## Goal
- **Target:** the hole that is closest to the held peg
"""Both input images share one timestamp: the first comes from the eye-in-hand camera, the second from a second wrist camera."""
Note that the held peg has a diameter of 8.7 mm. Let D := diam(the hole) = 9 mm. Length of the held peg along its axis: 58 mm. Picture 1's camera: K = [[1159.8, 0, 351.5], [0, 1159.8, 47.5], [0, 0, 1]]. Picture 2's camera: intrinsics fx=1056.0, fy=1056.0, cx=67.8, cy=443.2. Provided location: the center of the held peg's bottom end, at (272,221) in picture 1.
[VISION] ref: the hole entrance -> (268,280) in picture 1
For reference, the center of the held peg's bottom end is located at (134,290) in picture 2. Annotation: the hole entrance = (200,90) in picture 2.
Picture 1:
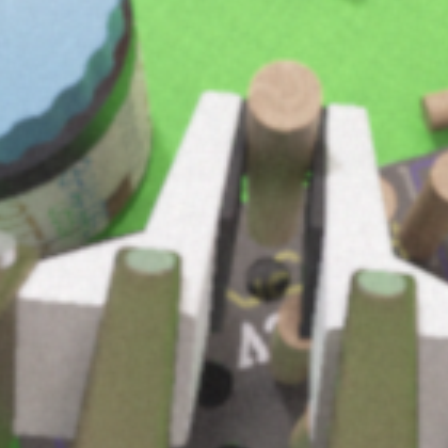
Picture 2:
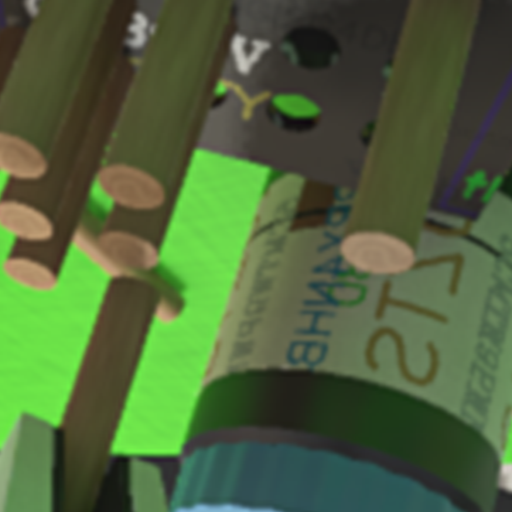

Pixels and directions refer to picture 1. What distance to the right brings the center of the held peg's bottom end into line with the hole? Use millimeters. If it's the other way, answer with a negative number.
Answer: 1
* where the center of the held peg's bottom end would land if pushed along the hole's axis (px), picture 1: (263,271)
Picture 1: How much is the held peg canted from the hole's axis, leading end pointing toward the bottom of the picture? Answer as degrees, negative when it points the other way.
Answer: 0
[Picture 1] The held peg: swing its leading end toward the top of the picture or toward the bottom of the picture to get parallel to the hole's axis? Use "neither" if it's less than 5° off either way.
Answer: neither
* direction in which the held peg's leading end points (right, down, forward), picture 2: [0.31, -0.90, 0.30]
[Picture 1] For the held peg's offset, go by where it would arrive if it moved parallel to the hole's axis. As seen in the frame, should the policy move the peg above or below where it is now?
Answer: Below
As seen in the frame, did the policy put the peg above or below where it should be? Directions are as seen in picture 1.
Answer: Above
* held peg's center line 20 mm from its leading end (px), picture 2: (95,405)
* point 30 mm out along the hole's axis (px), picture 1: (274,242)
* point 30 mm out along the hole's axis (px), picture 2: (146,244)
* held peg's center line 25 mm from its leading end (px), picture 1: (276,177)
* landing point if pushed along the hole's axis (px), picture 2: (201,98)
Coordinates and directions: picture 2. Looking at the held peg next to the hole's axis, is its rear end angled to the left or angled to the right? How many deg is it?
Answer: 1° right
